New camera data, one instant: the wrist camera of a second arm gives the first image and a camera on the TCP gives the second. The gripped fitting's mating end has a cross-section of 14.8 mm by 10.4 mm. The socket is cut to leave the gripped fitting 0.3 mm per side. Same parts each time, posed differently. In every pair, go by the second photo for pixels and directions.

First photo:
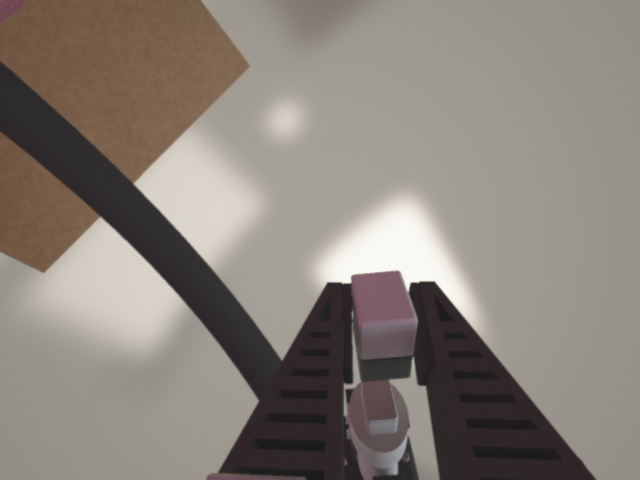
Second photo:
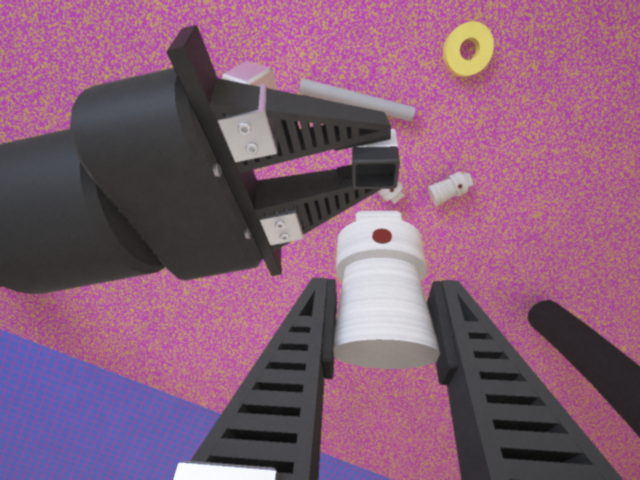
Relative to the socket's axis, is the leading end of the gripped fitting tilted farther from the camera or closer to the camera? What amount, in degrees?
0 degrees
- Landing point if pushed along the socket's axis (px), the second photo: (375, 175)
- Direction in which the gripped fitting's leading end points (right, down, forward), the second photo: [0.08, -0.73, 0.68]

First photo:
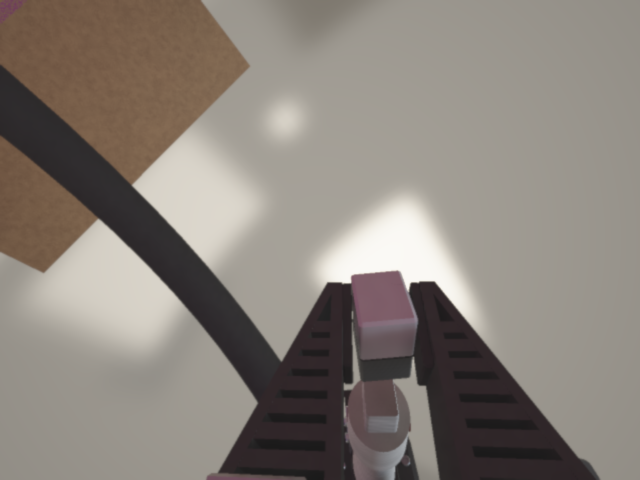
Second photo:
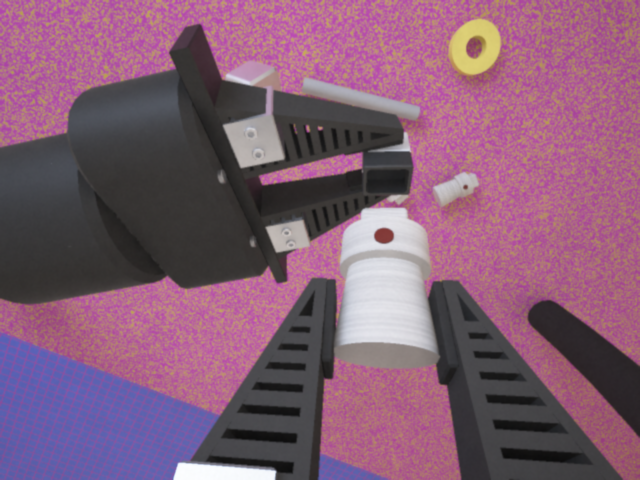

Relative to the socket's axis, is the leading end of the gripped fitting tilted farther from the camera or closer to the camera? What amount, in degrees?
2 degrees closer
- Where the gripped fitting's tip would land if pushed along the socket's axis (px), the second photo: (381, 181)
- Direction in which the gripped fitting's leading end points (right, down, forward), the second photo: [0.12, -0.76, 0.64]

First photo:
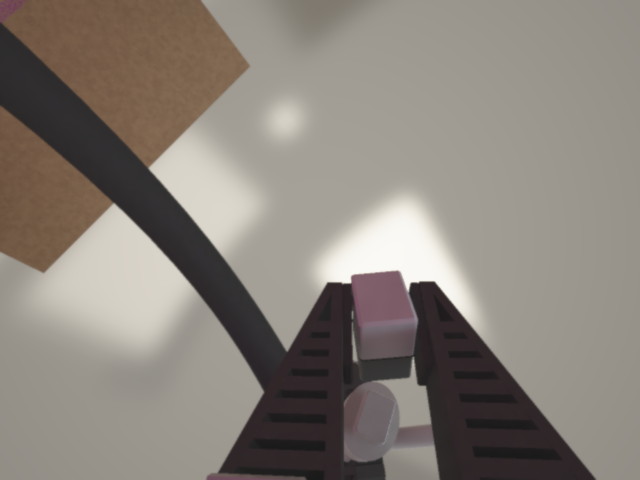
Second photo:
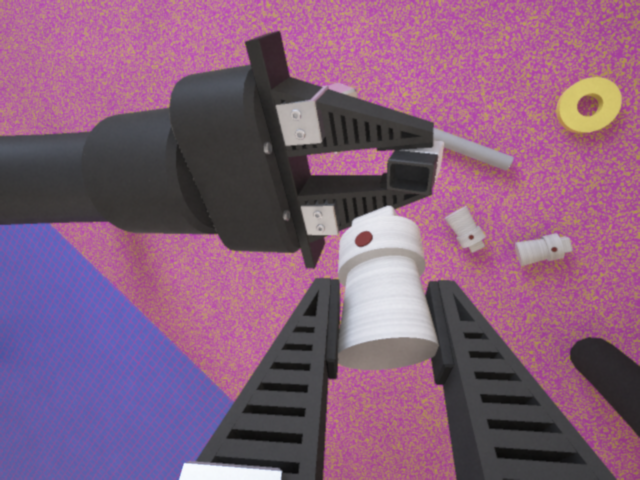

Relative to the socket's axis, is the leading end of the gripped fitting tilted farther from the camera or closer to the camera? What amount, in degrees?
2 degrees closer
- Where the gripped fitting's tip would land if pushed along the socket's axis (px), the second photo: (401, 179)
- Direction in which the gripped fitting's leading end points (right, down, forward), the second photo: [0.08, -0.73, 0.68]
